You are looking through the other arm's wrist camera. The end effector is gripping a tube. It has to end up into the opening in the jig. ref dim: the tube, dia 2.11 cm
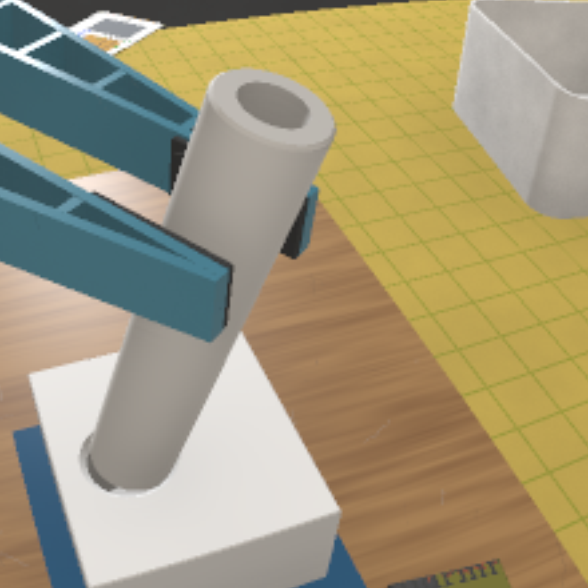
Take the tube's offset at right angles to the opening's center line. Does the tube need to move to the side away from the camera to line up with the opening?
Yes
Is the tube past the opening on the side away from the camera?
No
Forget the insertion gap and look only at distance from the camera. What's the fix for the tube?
Move it away from the camera.
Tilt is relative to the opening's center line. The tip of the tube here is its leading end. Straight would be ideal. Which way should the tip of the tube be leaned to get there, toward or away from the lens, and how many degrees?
Toward the lens, 8°
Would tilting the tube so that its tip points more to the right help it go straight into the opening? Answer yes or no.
yes
